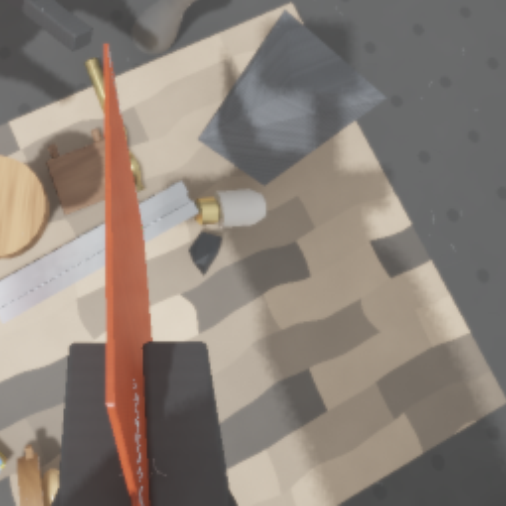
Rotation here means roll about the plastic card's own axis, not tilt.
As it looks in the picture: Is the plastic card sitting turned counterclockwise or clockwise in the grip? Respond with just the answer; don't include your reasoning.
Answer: counterclockwise
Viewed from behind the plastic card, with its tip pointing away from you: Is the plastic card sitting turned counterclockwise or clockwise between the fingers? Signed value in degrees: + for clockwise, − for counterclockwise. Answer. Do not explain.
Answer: -7
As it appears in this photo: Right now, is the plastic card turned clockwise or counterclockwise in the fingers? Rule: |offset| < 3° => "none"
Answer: counterclockwise
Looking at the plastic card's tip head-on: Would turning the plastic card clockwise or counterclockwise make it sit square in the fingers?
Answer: counterclockwise
